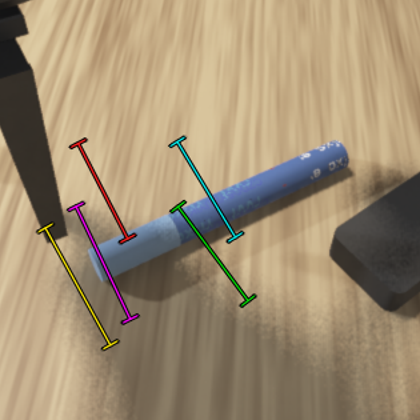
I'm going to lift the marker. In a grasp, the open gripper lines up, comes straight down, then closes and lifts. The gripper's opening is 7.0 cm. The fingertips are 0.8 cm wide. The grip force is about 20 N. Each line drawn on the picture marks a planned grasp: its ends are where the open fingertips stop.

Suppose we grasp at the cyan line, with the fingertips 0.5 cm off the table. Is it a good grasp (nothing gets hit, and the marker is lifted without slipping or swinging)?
Yes
